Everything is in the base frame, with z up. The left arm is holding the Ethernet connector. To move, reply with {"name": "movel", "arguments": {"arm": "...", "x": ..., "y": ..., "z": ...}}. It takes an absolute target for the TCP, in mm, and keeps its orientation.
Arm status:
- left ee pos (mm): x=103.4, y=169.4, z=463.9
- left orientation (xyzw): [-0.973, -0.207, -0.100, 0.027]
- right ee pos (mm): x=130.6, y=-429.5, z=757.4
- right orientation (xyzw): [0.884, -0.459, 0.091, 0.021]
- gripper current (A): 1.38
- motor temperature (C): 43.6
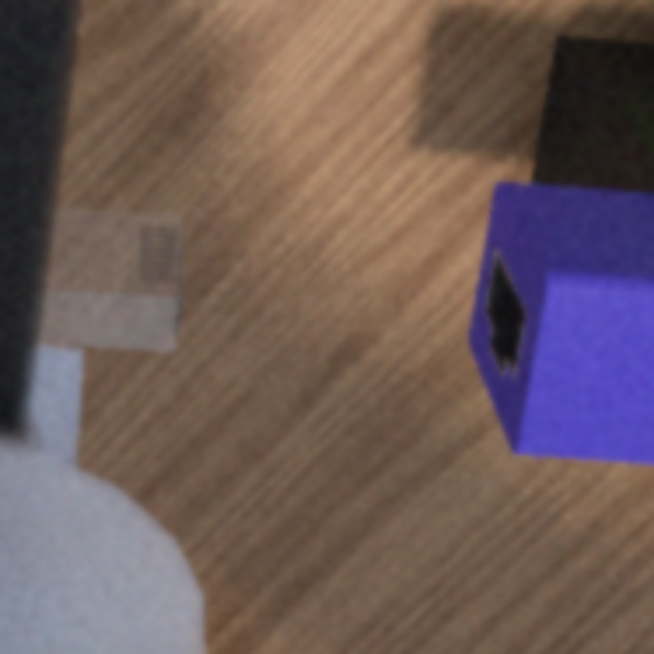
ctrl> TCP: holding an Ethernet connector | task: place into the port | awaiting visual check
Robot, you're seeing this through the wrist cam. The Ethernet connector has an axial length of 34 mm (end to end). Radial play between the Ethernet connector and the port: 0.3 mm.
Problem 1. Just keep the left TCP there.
{"name": "movel", "arguments": {"arm": "left", "x": 103.4, "y": 169.4, "z": 463.9}}
